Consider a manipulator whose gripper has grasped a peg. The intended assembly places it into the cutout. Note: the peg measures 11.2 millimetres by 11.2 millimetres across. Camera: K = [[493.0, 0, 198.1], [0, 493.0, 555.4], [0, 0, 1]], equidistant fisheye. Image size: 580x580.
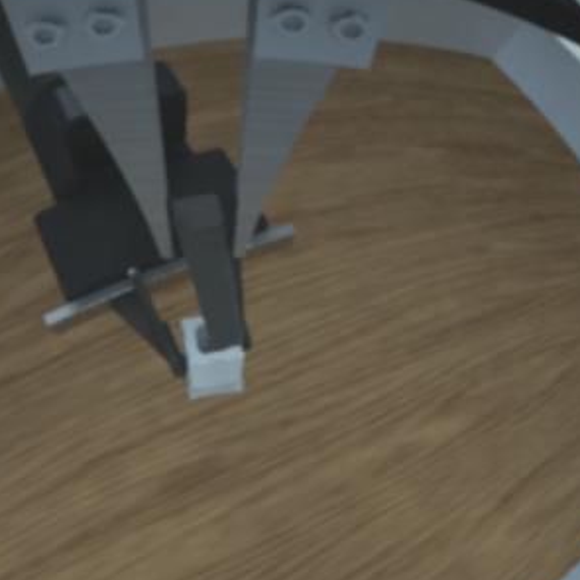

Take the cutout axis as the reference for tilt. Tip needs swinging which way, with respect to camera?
Away from the camera.
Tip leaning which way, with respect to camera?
Toward the camera.
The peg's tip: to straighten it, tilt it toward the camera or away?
Away, by 2°.
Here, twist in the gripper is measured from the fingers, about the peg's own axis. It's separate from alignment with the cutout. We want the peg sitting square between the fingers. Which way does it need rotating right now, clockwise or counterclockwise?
It needs rotating clockwise, by 7°.
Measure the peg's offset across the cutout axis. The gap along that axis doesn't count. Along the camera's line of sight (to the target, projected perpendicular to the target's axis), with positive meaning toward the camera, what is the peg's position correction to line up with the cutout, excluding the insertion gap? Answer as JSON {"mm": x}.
{"mm": -6.8}
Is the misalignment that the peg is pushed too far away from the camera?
No
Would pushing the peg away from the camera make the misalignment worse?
No
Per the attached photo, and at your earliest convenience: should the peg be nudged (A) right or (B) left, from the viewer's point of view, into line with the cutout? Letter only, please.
B
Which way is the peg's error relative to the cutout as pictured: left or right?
Right
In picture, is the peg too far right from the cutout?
Yes
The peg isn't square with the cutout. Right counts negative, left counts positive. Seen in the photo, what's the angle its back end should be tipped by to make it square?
-8°
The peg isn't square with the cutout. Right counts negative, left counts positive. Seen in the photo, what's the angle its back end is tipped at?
8°
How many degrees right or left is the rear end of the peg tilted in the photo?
8° left.
